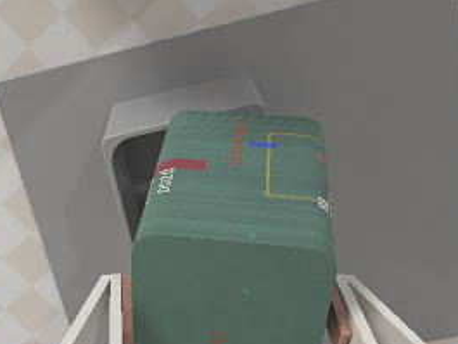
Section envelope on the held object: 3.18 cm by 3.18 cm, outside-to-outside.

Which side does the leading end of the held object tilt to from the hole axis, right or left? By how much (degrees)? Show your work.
Leading end at (240, 182)
30 mm back along its center line: (231, 264)
If it were straight, that would be at (255, 238)
The difference has a component of 27.4 px left
At about 5.63 px/mm, that's 27.4 / 5.63 = 4.9 mm
Its tail end leans asin(4.9 / 30) = 9° that way, so its leading end points right
Answer: Right, 9°
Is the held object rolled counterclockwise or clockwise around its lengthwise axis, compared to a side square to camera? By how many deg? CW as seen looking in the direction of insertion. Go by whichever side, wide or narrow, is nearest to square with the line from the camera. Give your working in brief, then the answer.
Across its leading end, its midline runs from (166, 177) to (315, 188)
Square to the camera, that would run from (166, 177) to (315, 188)
So it's rolled about 0°
Answer: 0°
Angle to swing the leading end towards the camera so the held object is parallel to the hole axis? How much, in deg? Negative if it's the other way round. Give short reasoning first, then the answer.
If it were straight, the held object would be seen about 20° from end-on
It's seen about 29° from end-on
Its tail end leans 29 - 20 = 9° farther from the camera, so its leading end points closer to the camera
Answer: -9
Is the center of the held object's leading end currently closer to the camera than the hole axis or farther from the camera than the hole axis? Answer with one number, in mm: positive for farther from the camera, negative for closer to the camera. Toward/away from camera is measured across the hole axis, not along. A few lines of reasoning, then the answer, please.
Leading end at (240, 182), hole at (197, 197)
Gap along the axis ≈ 5.5 mm
Pushed straight in, it lands at (237, 174)
Its miss has a component of 14.5 px closer to the camera
Scale that way ≈ 4.22 px/mm
Offset = 14.5 / 4.22 = 3.4 mm
Answer: -3.4
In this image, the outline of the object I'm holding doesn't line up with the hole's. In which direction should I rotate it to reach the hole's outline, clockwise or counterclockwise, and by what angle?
Counterclockwise, 15°.
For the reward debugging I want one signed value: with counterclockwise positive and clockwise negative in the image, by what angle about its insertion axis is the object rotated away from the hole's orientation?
-15°
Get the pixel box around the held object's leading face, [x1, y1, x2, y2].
[164, 108, 328, 250]
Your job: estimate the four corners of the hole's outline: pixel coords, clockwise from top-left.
(105, 143), (259, 107), (283, 249), (141, 277)
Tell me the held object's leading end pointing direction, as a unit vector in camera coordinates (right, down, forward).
[0.18, -0.61, 0.77]
